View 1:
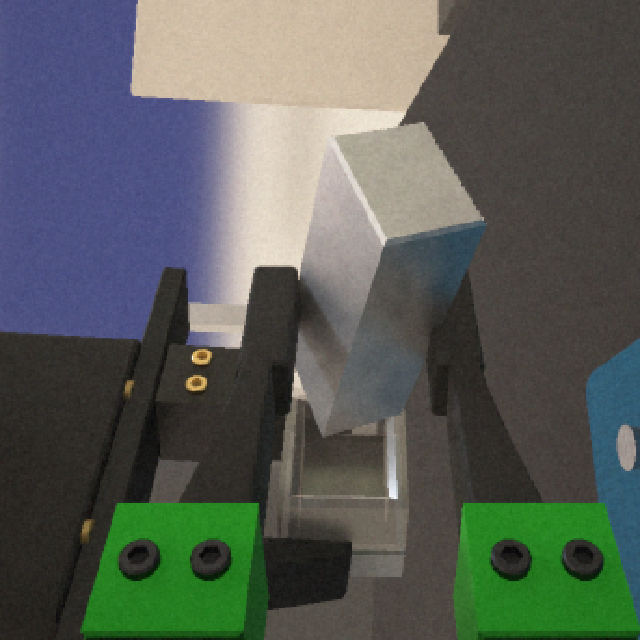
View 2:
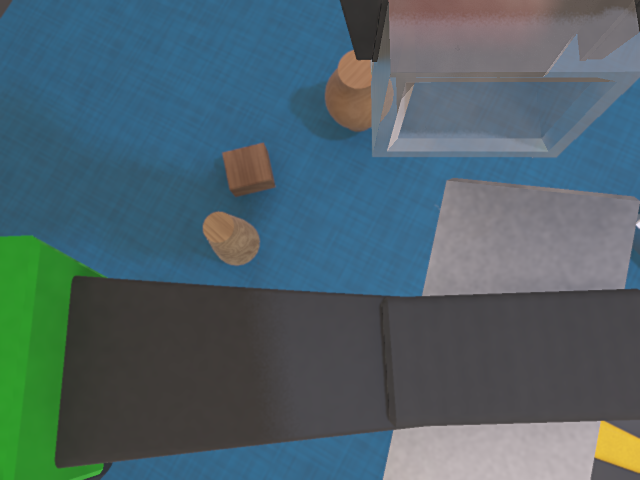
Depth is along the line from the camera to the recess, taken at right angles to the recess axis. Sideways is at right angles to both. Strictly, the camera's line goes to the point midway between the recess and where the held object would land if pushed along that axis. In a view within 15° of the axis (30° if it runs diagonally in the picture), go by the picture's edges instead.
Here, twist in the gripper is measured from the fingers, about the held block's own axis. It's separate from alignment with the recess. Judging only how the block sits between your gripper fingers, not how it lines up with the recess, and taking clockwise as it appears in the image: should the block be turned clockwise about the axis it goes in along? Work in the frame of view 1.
Yes

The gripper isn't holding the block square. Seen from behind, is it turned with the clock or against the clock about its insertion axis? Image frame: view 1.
It's turned against the clock.

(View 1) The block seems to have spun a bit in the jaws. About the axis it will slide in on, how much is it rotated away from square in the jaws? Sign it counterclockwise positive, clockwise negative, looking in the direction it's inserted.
22°

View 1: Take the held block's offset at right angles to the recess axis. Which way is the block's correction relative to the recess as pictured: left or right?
Right

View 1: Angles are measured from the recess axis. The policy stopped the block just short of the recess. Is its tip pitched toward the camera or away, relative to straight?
Its tip is pitched away from the camera.

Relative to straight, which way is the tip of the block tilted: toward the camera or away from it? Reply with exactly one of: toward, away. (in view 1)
away

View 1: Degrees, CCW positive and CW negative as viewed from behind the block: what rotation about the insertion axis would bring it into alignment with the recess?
-24°

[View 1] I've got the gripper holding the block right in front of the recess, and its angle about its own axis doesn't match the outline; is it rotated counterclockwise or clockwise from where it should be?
It's rotated 24° counterclockwise from where it should be.

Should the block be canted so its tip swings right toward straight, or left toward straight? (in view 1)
Right

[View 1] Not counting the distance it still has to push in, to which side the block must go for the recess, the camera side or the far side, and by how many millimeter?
To the camera side, 5.8 mm.

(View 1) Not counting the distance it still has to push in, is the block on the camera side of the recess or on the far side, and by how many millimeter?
On the far side, 5.8 mm.
